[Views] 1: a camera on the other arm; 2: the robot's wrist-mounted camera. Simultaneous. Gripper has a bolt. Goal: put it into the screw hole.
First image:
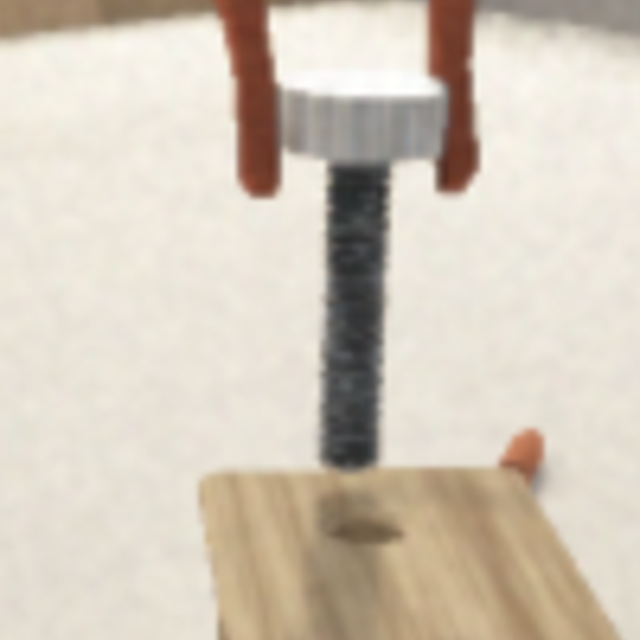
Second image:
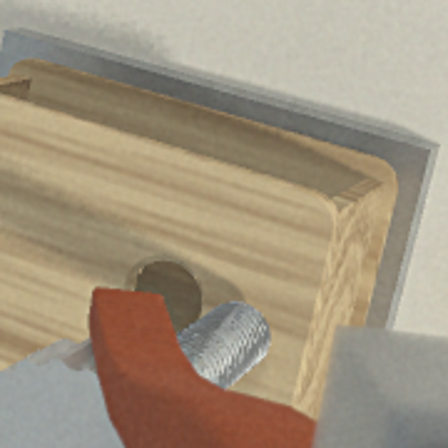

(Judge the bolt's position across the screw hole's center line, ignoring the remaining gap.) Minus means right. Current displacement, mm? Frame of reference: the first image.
3 mm
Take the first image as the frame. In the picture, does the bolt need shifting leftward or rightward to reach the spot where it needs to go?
It needs shifting rightward.
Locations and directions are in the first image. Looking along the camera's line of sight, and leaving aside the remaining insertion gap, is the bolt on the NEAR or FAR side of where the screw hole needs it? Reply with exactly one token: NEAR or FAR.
FAR
